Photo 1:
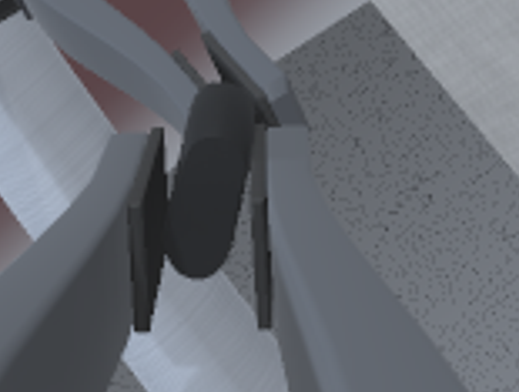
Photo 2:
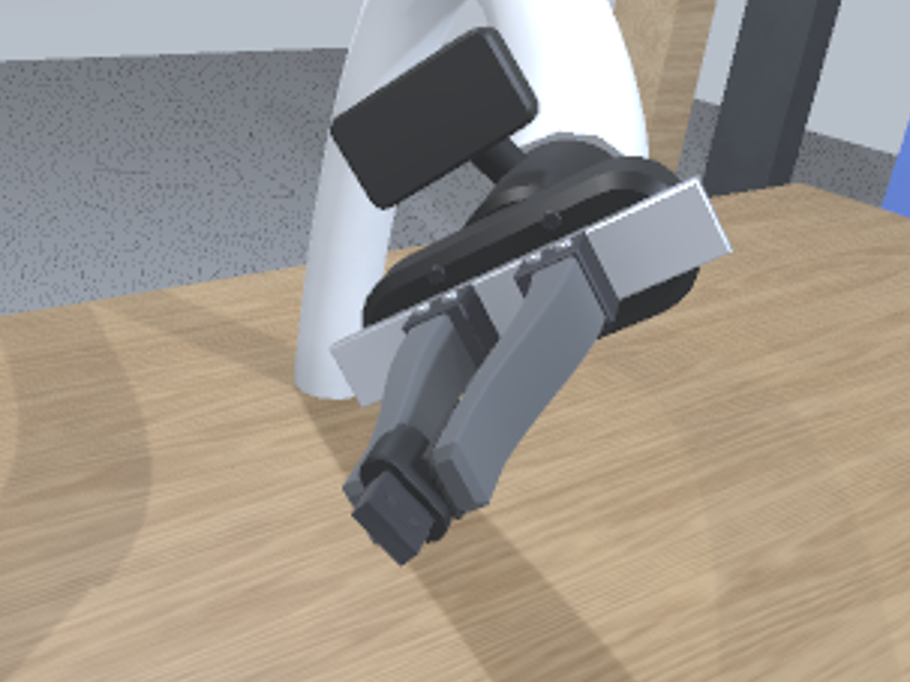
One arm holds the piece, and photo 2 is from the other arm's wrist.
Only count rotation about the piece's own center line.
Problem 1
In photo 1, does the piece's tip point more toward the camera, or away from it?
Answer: away

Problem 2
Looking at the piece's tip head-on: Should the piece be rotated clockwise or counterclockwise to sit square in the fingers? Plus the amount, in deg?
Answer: 16° clockwise

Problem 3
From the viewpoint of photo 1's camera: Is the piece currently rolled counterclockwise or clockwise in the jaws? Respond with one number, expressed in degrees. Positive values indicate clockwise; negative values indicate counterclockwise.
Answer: +16
